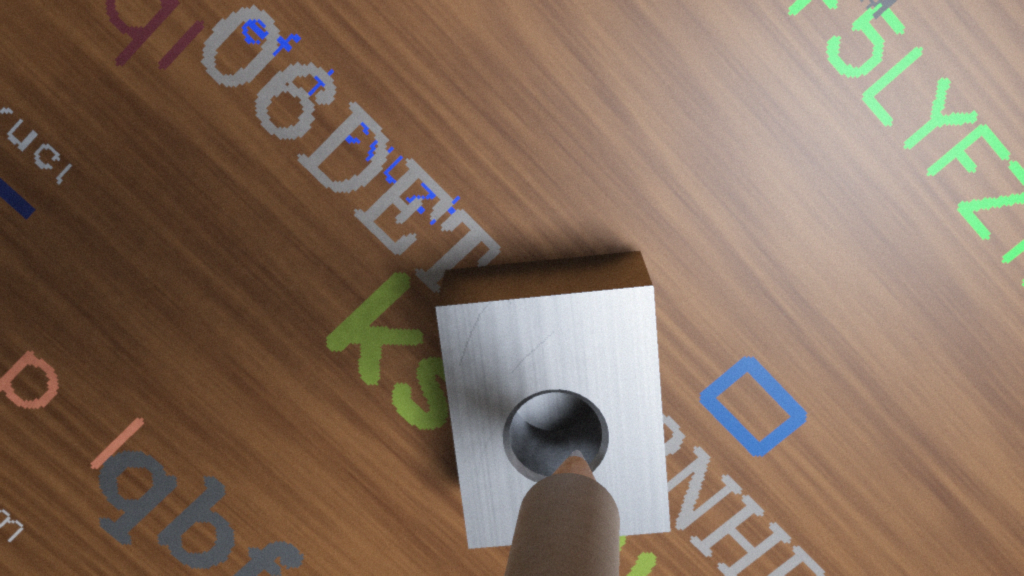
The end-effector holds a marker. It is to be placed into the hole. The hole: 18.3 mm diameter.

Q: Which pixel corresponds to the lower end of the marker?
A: (577, 454)
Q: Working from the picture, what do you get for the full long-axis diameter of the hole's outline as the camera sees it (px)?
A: 93 px
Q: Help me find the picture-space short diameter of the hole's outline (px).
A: 84 px
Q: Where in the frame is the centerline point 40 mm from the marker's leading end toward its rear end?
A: (565, 553)
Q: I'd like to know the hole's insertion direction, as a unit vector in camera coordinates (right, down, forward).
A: [0.02, -0.30, 0.95]
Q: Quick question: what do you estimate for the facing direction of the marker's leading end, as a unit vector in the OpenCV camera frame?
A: [0.11, -0.21, 0.97]
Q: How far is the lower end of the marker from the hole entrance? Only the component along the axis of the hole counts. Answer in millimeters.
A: 7.0 mm
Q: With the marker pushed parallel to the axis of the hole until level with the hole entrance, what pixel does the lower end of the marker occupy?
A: (575, 437)
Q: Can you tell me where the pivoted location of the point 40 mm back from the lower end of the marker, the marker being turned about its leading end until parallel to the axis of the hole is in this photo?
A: (588, 575)
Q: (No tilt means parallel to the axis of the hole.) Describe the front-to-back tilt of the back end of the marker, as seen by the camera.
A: Leaning toward the camera
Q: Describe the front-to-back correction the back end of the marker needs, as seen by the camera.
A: Leaning away from the camera
